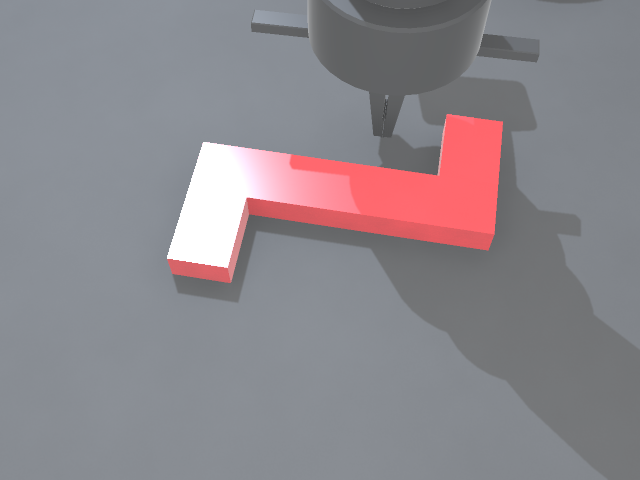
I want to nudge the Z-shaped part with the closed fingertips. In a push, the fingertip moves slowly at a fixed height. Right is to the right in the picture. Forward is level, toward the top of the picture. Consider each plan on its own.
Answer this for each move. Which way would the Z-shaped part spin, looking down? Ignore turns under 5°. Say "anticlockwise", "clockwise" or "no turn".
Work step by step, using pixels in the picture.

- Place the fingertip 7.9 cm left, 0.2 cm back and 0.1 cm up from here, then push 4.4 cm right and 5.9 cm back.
Center of mass: (343, 195)
Path: (235, 128) to (319, 223)
Looking along the push, its line passes 2.0 cm right of the center of mass.
Pushing on the right turns it counterclockwise.
Answer: anticlockwise

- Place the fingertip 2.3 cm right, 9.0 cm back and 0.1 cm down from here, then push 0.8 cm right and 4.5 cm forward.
Center of mass: (343, 195)
Path: (439, 278) to (448, 199)
Looking along the push, its line passes 5.2 cm right of the center of mass.
Pushing on the right turns it counterclockwise.
Answer: anticlockwise
